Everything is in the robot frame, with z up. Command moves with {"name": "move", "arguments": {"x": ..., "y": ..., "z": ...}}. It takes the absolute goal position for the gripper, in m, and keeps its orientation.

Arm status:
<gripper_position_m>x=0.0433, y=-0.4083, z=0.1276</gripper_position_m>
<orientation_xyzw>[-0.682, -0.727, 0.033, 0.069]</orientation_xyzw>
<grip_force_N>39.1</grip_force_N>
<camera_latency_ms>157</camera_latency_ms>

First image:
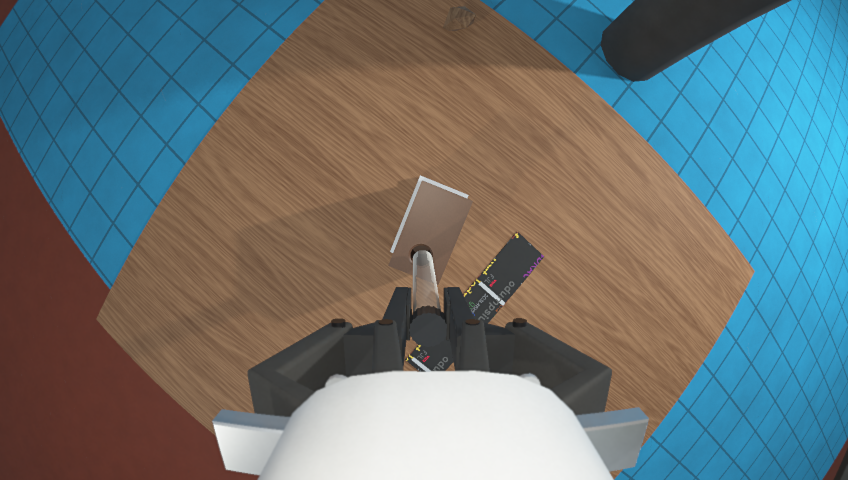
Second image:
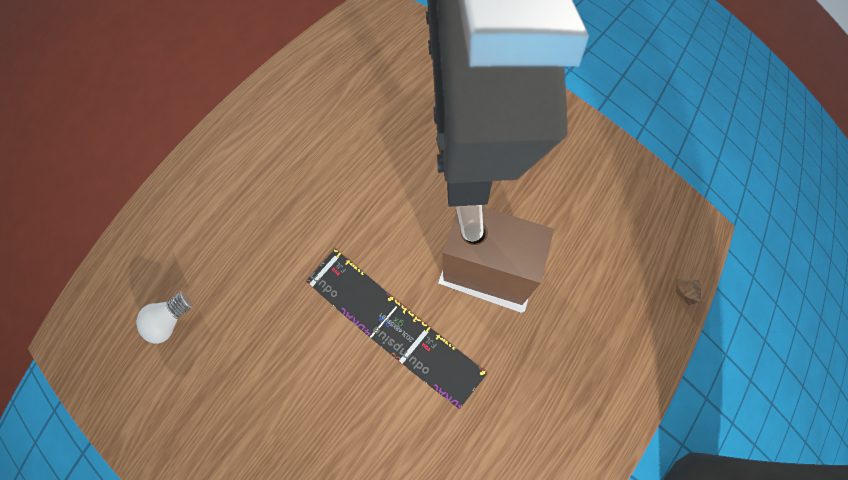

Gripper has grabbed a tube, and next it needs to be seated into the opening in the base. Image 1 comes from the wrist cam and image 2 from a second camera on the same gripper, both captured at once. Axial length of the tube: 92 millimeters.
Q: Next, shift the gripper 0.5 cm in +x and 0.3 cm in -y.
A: {"name": "move", "arguments": {"x": 0.0483, "y": -0.4113, "z": 0.1276}}
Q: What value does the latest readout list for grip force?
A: 39.1 N
